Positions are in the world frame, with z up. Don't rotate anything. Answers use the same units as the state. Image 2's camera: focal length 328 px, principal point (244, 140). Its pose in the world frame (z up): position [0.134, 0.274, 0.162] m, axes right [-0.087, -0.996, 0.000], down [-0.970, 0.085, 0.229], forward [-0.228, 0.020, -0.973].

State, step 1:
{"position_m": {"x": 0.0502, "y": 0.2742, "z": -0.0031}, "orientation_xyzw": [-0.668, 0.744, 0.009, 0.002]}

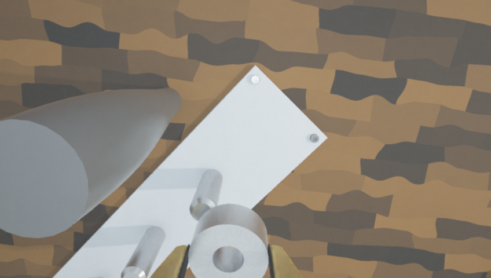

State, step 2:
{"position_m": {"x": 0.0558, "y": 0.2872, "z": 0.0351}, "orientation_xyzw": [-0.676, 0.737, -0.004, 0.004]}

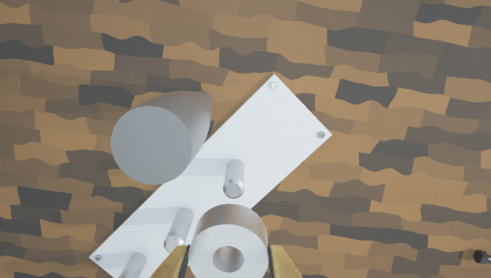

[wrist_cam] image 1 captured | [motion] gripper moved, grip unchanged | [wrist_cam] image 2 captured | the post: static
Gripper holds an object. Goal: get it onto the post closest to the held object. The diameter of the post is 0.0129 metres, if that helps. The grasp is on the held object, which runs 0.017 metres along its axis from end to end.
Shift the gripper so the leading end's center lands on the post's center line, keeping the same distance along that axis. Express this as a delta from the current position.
{"x": 0.0060, "y": -0.0003, "z": 0.0000}

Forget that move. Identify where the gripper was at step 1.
{"x": 0.0502, "y": 0.2742, "z": -0.0031}

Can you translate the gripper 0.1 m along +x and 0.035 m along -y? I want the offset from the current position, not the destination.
{"x": 0.1000, "y": -0.0350, "z": 0.0000}
